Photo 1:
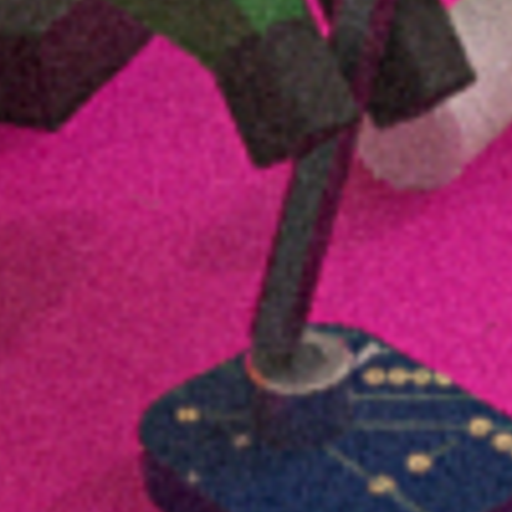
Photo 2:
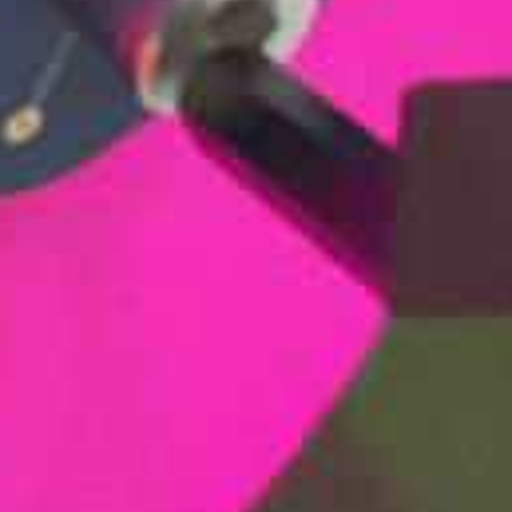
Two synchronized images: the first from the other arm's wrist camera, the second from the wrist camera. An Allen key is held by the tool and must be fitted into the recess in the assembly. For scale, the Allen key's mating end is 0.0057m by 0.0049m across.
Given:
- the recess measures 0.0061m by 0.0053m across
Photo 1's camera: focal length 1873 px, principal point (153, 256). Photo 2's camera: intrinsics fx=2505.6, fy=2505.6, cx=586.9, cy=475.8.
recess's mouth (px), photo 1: (298, 357)
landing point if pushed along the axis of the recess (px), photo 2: (208, 79)
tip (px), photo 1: (272, 347)
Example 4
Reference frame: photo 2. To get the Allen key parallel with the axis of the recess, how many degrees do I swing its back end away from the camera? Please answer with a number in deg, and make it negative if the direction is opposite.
24
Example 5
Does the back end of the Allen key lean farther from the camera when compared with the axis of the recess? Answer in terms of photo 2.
no
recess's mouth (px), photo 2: (234, 36)
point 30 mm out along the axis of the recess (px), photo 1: (283, 87)
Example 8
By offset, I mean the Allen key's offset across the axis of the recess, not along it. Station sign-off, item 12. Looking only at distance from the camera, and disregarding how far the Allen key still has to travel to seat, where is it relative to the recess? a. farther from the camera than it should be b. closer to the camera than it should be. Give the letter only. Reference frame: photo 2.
a
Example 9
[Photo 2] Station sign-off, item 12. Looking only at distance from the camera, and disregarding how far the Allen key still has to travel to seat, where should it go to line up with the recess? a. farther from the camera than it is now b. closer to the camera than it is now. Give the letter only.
b
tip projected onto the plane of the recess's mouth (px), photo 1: (272, 356)
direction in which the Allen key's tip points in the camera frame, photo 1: [-0.23, 0.93, 0.27]
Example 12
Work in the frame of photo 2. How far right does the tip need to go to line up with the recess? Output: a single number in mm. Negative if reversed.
2
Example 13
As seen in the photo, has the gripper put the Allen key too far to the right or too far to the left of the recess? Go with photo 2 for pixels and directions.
It has put it too far to the left.
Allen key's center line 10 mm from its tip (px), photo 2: (329, 178)
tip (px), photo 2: (222, 94)
